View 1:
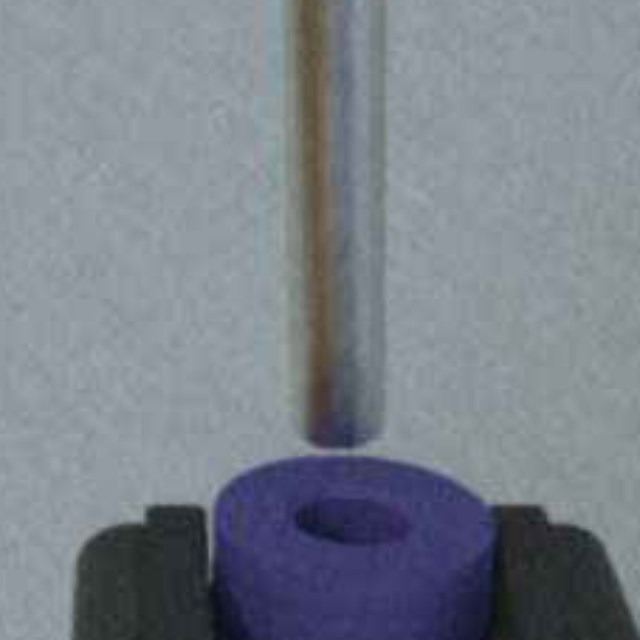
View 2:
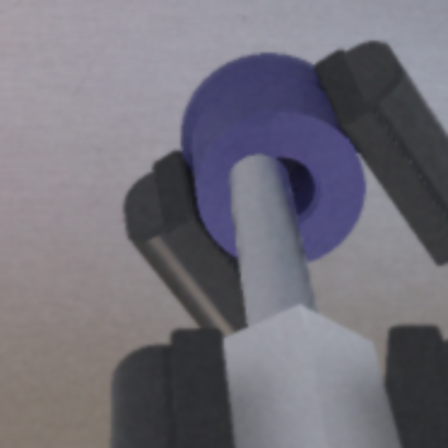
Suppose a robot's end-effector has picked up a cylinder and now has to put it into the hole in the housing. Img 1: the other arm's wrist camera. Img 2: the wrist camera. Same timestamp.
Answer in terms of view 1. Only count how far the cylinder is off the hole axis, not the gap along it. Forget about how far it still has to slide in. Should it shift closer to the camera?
Yes
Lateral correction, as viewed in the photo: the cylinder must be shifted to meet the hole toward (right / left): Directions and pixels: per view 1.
Right
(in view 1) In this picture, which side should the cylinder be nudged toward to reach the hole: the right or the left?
It should be nudged toward the right.
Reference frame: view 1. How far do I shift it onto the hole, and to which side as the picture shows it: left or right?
1.6 mm to the right
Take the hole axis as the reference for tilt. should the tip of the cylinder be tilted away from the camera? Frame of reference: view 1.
no
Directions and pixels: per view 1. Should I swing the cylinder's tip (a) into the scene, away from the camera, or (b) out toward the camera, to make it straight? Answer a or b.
b
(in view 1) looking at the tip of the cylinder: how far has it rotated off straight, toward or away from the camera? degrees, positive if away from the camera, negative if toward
+6.5°
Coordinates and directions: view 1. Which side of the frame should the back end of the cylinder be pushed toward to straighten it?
Right
